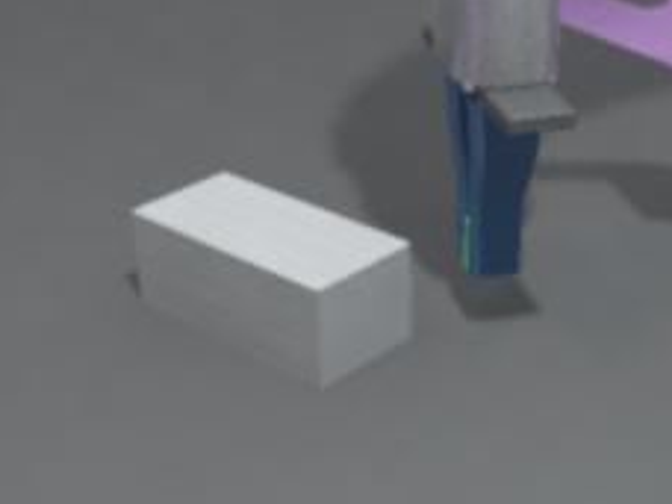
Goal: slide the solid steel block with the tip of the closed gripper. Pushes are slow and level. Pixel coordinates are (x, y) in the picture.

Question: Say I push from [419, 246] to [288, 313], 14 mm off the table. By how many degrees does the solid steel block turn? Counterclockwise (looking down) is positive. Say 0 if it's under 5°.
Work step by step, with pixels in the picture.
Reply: In the picture, it goes mostly left.
The center of mass is at [270, 273]. Projected to the push's height, it's at [270, 286].
The push's line passes below the center of mass.
Pushing left, below the center of mass, turns it clockwise.
Answer: -42
